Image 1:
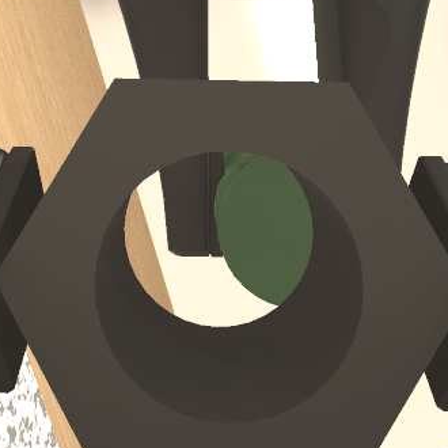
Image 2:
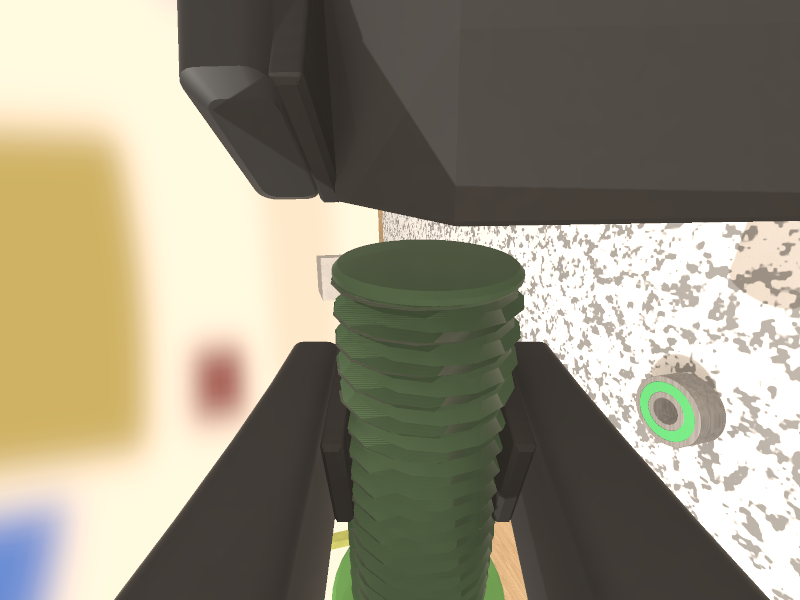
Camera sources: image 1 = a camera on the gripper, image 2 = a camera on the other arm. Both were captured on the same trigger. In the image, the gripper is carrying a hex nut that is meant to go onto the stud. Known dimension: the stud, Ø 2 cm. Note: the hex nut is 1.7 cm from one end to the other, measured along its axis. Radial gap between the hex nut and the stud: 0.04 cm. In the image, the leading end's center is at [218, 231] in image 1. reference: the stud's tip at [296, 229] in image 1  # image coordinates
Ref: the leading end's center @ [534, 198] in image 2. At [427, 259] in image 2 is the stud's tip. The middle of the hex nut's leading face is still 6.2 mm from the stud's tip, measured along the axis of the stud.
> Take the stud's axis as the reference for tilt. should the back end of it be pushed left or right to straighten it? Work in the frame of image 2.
right
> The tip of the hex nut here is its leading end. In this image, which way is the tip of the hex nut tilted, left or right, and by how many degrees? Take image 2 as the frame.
Right, 2 degrees
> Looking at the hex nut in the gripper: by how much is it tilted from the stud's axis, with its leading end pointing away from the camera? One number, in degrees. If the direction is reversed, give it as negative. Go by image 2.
-2
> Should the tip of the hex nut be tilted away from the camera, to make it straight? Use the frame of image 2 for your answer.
Yes
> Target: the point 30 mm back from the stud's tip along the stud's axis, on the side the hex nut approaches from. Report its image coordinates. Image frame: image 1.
[380, 328]
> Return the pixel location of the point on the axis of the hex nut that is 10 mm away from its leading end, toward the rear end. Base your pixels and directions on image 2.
[546, 74]
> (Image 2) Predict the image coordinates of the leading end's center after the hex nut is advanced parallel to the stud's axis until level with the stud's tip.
[525, 262]
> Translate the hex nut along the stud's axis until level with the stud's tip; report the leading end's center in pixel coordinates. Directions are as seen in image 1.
[216, 220]
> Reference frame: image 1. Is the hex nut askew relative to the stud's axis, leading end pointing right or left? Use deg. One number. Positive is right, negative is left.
-1
